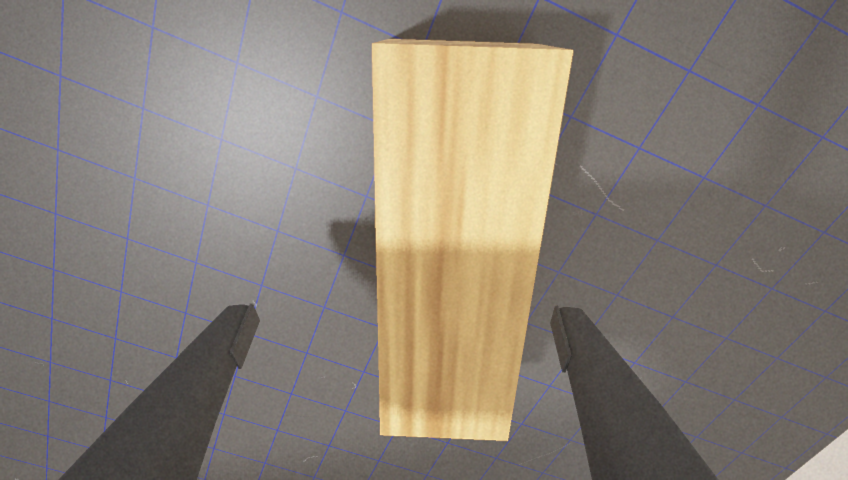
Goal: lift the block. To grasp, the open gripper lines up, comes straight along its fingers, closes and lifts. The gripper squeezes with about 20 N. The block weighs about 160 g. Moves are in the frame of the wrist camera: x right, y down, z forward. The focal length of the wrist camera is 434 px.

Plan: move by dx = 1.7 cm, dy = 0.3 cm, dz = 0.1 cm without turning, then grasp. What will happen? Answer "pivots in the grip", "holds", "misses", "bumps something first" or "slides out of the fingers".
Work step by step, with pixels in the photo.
Open fingertips: (314, 321) and (609, 324)
Their height above the table: 4.8 cm
Way in: clear.
Between the pads: nothing. They close 0.6 cm short of it.
Answer: misses

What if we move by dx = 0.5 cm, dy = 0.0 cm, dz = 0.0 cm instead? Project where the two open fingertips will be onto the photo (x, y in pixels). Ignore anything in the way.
(275, 311) and (570, 314)

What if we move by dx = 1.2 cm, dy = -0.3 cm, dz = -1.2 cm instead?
(282, 308) and (609, 311)
